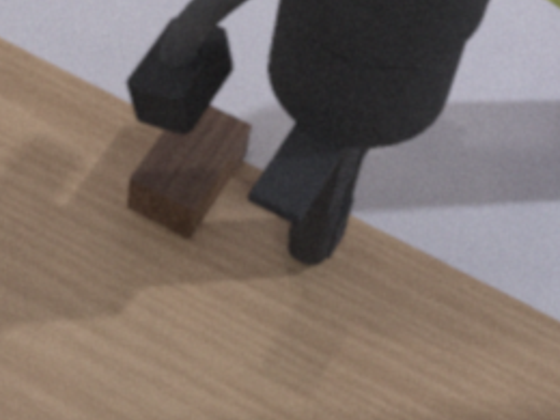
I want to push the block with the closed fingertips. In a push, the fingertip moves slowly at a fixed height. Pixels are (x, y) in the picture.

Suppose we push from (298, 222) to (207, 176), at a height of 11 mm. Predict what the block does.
It slides along with almost no turn.
